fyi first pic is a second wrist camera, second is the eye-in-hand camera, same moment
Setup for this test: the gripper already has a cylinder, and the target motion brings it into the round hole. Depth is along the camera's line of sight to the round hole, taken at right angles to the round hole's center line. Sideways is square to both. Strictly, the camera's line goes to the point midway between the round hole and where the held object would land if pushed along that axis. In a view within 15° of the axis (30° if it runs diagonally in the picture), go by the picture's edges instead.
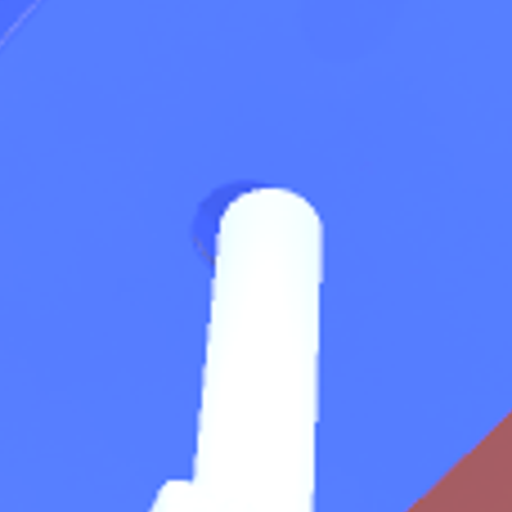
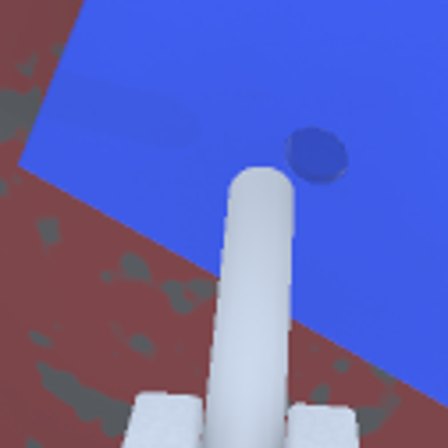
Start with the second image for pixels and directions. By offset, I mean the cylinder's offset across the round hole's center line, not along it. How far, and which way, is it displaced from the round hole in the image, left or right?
3.4 mm left
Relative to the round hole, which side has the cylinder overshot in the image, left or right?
Left
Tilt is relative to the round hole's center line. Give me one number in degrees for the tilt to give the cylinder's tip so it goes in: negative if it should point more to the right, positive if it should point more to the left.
-13.0°
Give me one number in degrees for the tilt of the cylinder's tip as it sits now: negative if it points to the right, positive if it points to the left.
+13.0°
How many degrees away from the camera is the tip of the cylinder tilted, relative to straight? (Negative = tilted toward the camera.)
5.4°
